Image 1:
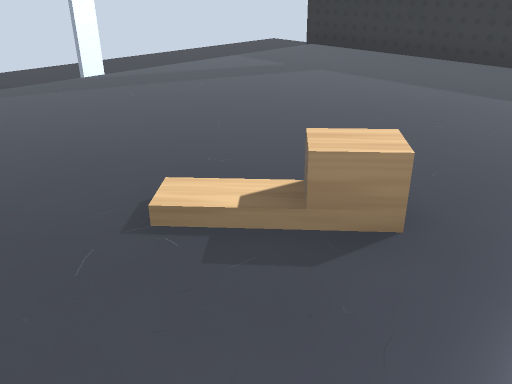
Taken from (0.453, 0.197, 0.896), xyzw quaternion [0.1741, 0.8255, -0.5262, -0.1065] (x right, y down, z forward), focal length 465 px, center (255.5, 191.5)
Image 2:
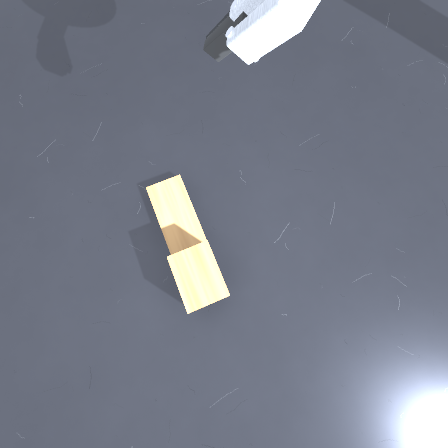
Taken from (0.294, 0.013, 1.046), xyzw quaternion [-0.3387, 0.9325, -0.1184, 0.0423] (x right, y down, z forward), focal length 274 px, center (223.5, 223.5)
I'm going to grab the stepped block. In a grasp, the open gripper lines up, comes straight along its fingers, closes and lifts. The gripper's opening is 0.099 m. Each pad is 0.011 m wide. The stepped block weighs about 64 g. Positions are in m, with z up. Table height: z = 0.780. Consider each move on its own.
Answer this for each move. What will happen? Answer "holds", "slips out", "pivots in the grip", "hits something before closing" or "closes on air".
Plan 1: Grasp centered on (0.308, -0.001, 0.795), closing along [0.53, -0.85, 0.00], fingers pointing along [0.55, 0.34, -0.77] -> slips out
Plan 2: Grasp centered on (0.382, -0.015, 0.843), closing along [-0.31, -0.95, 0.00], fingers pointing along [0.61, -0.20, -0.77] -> closes on air
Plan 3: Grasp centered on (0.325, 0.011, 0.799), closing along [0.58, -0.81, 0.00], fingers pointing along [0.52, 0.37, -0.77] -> holds
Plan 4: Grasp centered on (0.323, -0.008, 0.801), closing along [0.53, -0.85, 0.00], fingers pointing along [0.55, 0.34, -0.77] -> slips out
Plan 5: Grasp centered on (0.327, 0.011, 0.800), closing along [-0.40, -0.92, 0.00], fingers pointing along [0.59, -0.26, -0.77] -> holds
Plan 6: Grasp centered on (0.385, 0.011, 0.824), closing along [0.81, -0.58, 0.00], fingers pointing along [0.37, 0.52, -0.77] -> closes on air
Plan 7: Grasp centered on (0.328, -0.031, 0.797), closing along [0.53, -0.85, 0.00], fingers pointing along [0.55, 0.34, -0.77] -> hits something before closing
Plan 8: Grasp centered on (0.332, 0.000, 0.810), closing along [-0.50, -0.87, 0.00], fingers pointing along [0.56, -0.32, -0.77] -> holds
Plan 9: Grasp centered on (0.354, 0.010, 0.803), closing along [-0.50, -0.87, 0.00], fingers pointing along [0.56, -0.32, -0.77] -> holds
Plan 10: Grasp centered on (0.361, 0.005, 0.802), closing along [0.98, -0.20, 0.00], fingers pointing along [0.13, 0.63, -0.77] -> hits something before closing
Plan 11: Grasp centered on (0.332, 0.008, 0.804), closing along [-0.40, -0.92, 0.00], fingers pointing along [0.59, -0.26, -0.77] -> holds
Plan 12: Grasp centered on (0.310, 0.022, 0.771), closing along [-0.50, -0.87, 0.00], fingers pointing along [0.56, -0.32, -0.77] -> hits something before closing
